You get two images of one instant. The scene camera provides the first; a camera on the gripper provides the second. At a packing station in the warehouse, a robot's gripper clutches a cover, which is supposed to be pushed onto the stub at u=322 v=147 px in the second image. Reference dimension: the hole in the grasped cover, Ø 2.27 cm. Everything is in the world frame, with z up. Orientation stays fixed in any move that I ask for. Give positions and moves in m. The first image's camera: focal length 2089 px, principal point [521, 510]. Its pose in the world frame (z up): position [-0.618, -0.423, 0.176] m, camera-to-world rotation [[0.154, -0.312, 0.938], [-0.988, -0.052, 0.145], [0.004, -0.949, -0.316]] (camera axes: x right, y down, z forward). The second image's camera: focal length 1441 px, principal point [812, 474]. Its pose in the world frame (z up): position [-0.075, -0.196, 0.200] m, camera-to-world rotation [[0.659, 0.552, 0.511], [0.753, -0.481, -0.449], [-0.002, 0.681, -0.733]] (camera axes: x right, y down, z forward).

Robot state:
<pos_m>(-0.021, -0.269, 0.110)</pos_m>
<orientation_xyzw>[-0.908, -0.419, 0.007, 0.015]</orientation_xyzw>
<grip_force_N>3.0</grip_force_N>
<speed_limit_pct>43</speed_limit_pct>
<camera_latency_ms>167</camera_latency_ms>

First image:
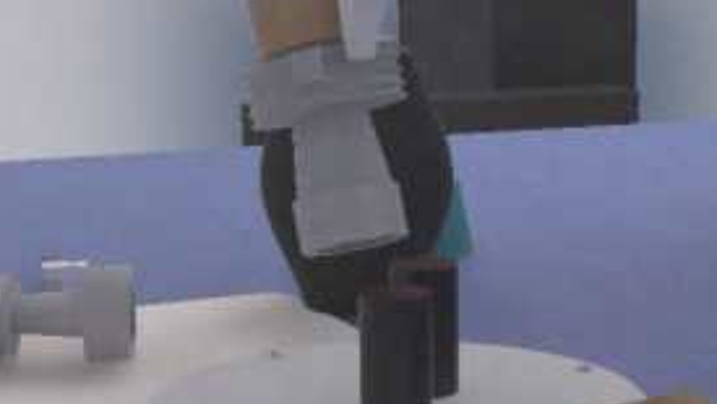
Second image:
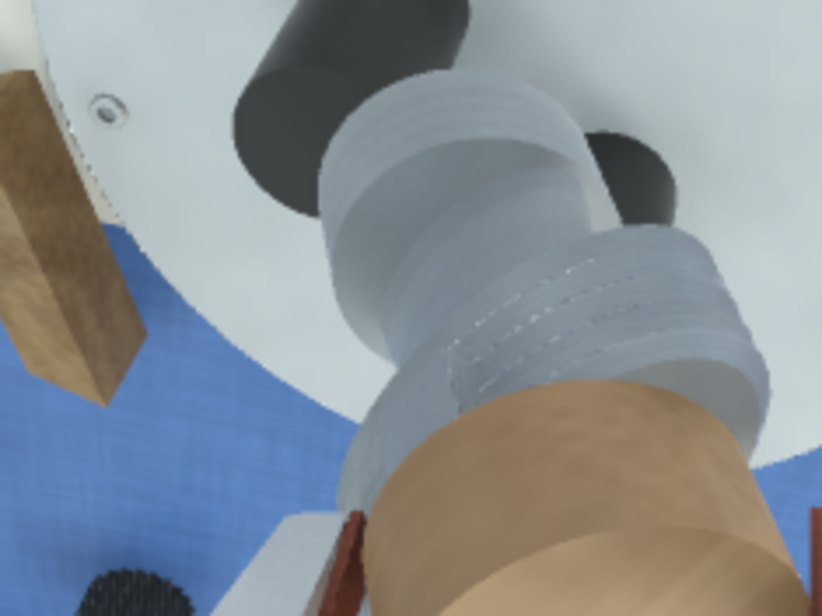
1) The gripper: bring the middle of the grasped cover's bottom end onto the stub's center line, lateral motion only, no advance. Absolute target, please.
(-0.033, -0.283, 0.110)
